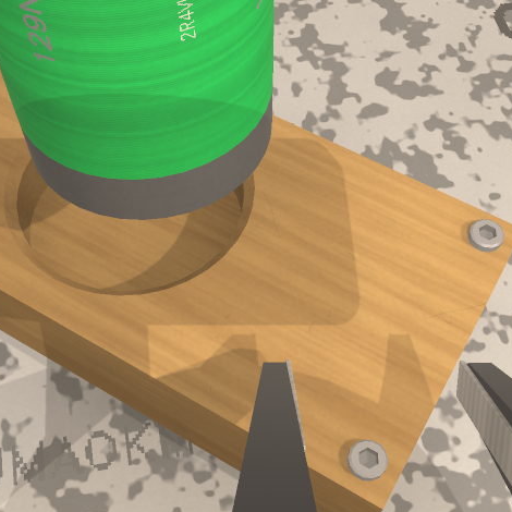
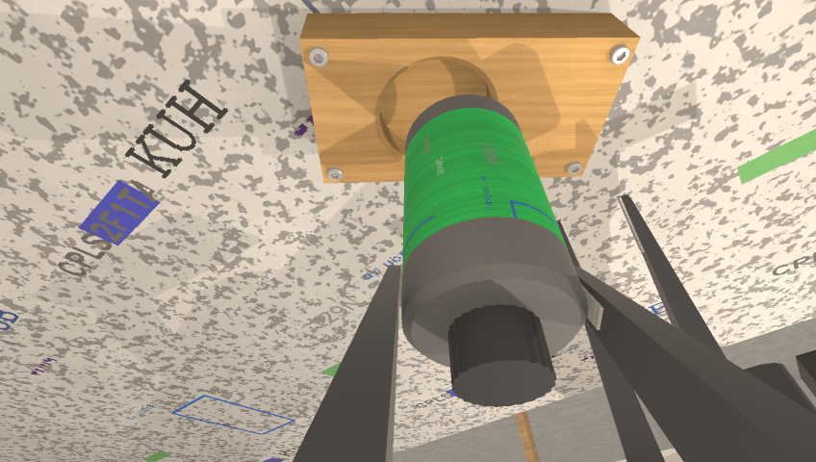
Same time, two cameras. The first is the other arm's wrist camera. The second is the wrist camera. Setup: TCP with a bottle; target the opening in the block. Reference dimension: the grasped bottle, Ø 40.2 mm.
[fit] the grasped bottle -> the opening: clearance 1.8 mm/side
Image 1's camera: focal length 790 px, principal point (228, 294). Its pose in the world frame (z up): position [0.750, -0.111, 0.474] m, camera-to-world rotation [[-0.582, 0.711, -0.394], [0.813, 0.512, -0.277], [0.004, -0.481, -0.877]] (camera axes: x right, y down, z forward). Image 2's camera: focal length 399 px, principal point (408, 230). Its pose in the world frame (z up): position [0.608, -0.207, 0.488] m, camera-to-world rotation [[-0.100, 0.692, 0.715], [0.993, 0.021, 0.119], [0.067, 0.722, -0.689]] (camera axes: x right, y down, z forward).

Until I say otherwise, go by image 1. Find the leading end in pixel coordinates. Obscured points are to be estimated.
(152, 133)
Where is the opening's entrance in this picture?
(129, 186)
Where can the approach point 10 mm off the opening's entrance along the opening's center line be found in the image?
(124, 152)
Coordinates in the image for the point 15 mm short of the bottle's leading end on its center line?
(140, 62)
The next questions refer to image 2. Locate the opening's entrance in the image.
(436, 118)
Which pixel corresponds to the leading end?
(462, 146)
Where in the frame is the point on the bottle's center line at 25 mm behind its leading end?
(469, 190)
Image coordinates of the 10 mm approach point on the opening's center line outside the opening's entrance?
(439, 132)
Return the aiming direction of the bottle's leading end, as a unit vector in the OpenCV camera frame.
[0.01, -0.69, 0.72]
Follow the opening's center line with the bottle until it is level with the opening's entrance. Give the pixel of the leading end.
(454, 117)
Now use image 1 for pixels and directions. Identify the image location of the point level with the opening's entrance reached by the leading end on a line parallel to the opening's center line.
(160, 200)
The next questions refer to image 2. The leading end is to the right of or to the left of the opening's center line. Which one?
Right
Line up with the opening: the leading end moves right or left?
Left
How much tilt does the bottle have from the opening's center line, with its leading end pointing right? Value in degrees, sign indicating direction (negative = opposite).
+3.2
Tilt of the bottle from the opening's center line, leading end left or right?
Right
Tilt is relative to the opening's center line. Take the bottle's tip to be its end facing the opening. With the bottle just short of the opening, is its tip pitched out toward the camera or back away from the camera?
Back away from the camera
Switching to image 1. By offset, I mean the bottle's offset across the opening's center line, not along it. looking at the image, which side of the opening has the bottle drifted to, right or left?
right
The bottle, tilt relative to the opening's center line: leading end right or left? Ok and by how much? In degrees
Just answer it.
1.5° right
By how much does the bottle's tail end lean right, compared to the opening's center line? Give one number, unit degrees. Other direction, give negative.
-1.5
